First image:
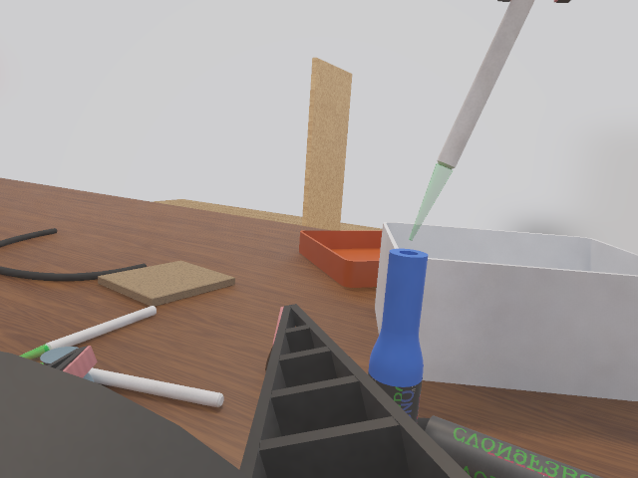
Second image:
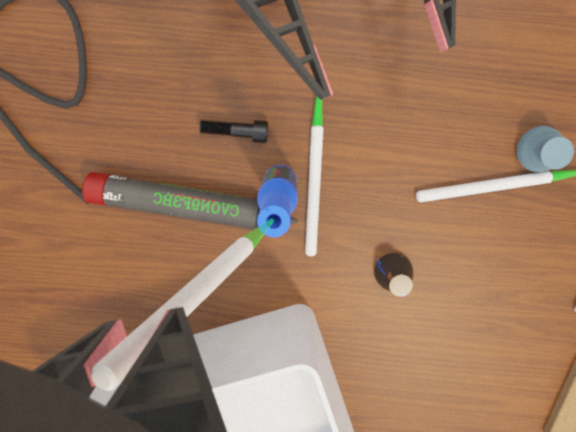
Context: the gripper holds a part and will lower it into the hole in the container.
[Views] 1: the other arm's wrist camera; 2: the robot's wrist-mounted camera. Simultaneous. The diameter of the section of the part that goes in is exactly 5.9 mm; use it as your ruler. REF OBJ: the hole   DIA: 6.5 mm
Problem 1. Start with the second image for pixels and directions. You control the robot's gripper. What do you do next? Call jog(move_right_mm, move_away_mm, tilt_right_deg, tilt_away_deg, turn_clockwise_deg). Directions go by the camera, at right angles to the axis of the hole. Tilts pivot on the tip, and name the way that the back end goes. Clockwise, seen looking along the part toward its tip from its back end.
jog(0.7, 1.7, 17, -8, 0)
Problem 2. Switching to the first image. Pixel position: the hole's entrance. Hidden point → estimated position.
[408, 252]
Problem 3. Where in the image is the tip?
[410, 240]
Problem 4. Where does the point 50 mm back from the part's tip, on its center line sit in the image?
[476, 98]
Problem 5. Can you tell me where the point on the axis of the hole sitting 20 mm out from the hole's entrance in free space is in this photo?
[414, 195]
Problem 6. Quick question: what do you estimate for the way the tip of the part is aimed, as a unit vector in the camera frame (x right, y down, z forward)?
[-0.38, 0.90, 0.22]
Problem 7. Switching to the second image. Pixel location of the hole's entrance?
[273, 221]
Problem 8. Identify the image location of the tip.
[272, 220]
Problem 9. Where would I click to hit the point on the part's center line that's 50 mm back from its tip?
[215, 272]
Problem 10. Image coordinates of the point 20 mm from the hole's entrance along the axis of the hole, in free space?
[271, 235]
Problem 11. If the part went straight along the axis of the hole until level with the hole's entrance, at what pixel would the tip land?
[272, 217]
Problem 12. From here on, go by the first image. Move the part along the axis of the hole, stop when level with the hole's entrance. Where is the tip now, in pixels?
[408, 254]
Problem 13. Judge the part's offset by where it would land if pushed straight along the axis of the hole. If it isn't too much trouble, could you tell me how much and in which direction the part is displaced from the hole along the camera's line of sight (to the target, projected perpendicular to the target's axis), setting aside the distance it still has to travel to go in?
2 mm toward the camera
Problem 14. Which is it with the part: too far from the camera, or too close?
Too close to the camera, 2 mm.
